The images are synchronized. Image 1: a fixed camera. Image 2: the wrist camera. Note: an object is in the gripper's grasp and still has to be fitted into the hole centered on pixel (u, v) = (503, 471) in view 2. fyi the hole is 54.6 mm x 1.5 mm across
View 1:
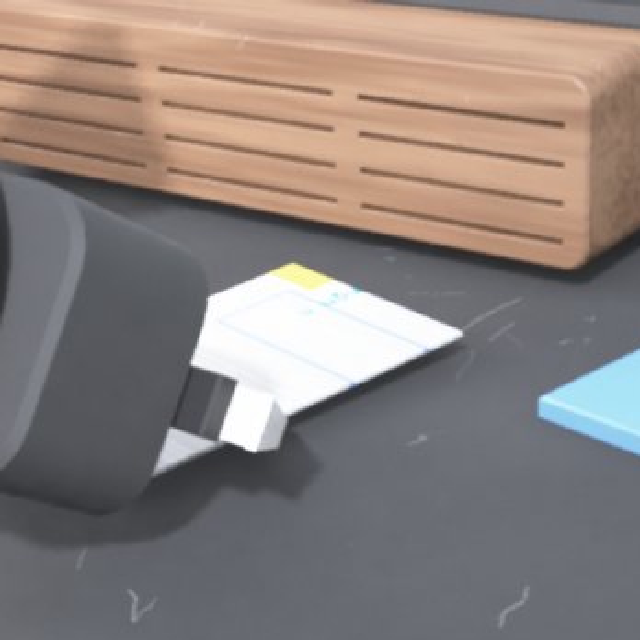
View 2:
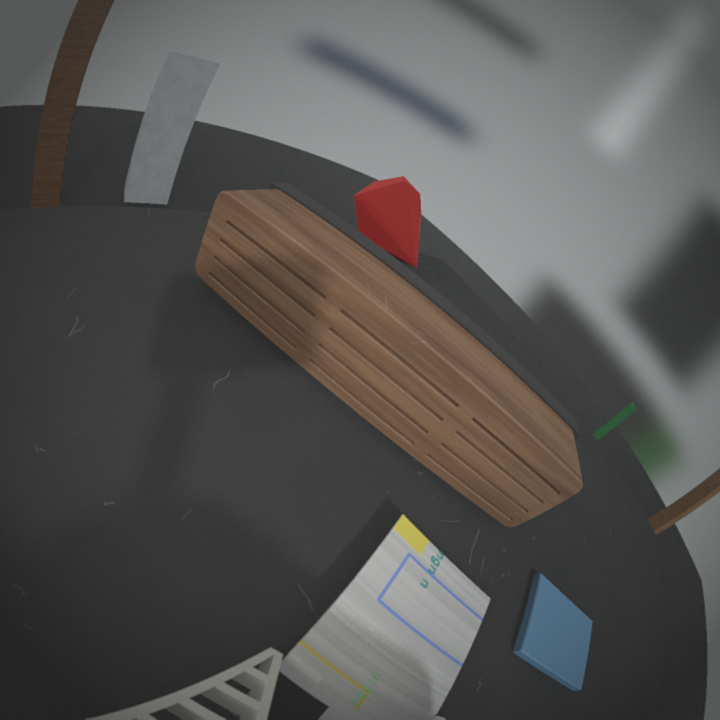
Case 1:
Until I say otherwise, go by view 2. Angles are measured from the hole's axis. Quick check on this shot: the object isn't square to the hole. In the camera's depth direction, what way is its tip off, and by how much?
Away from the camera, 6.9°

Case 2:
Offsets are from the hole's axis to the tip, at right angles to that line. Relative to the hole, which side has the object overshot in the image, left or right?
Left

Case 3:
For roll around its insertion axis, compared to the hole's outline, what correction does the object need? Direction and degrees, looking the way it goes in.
Counterclockwise 2.2°

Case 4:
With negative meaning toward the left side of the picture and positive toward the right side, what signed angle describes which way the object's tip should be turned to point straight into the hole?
-8.7°

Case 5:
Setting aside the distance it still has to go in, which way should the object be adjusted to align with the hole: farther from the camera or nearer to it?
Nearer

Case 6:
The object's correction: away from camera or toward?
Toward the camera.

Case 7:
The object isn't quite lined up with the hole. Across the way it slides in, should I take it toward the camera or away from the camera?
toward
